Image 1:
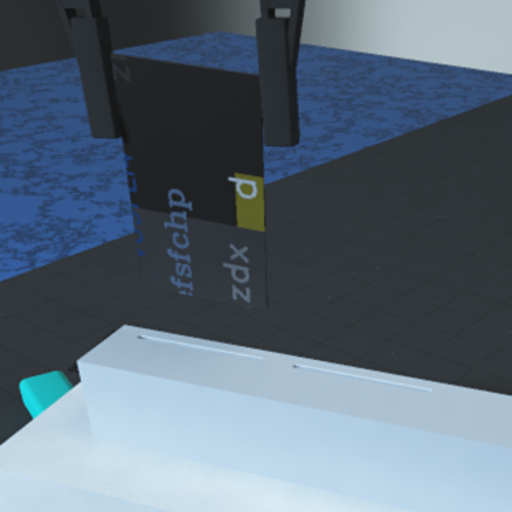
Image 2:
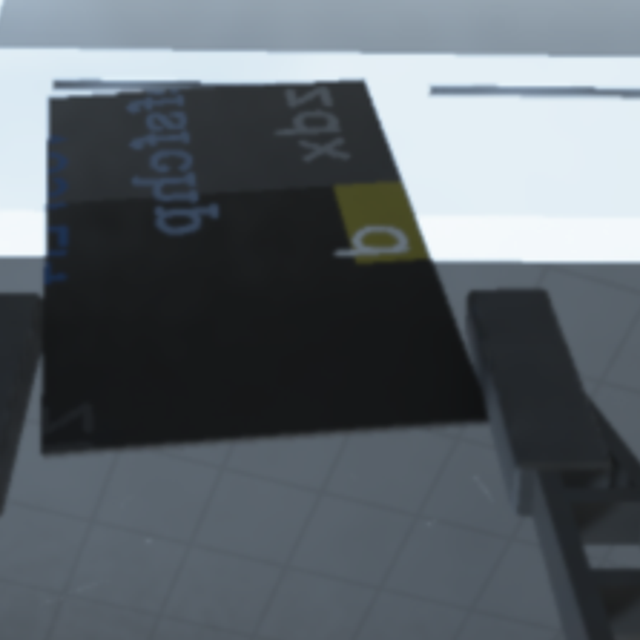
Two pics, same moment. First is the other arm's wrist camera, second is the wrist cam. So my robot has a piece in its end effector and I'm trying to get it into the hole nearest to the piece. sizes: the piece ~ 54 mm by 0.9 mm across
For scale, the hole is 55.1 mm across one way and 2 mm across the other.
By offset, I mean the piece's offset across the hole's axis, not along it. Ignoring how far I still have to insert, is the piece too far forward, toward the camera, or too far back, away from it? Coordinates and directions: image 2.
It's too far forward.

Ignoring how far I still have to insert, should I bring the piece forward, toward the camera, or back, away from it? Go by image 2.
I should bring it back.

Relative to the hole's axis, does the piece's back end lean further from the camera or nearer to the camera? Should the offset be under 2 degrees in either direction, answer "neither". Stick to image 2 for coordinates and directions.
further

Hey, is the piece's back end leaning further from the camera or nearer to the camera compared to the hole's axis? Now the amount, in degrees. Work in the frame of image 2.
further, 4 degrees

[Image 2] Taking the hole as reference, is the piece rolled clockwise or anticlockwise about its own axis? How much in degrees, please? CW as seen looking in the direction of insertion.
anticlockwise, 3 degrees

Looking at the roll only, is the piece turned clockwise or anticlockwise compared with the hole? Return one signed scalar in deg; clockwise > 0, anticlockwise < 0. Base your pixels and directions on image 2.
-3
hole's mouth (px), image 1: (198, 347)
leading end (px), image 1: (203, 298)
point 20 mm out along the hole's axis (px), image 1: (193, 301)
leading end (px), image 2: (207, 89)
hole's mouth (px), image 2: (204, 86)
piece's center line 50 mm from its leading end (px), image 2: (237, 261)
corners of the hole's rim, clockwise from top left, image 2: (55, 79), (351, 84), (350, 93), (56, 89)
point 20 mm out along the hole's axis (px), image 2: (206, 136)
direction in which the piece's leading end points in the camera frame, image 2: [-0.09, -0.53, 0.84]
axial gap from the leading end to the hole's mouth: 0.0180 m
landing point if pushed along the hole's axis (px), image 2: (205, 46)
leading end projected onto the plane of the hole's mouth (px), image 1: (208, 339)
